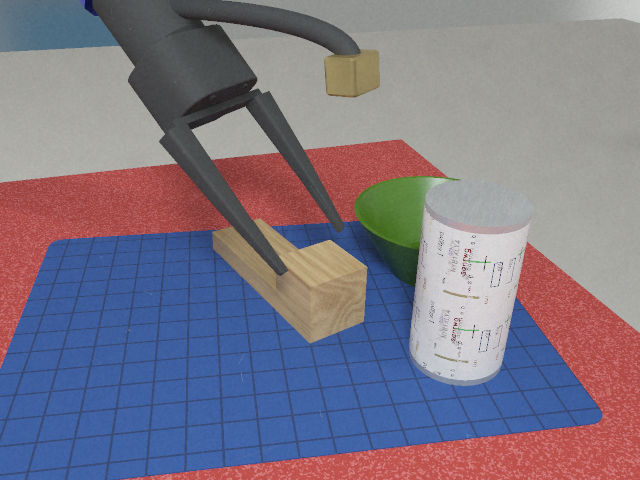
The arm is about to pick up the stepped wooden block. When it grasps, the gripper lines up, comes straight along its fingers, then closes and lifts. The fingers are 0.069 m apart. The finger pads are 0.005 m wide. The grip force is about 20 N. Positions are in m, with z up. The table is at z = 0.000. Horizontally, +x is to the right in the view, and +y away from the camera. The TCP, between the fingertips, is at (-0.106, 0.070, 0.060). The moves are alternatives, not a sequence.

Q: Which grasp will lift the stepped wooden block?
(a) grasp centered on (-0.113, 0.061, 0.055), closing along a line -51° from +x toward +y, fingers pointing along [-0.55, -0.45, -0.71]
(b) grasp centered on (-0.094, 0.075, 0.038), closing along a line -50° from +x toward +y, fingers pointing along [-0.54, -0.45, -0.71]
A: (b)

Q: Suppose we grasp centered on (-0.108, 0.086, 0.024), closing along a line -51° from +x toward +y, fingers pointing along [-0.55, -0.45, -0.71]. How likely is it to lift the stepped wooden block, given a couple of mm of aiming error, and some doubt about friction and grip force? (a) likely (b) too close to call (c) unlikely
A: c

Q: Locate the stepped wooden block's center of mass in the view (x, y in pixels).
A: (294, 275)

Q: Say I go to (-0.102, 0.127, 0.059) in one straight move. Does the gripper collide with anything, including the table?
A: No

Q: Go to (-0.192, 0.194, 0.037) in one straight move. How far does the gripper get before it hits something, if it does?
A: All the way

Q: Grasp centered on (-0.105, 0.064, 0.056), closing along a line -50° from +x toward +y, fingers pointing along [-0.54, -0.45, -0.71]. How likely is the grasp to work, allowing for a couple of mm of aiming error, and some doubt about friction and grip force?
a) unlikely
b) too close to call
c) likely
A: a

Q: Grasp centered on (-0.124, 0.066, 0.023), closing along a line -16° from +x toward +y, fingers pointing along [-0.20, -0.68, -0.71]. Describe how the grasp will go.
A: A finger hits the stepped wooden block on the way in.

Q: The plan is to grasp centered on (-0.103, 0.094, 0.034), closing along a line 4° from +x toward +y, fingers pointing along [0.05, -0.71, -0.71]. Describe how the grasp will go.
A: A finger hits the bowl on the way in.

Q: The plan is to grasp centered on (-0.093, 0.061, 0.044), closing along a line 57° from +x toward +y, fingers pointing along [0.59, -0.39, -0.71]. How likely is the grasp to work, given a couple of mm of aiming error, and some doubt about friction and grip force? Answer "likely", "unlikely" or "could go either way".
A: could go either way
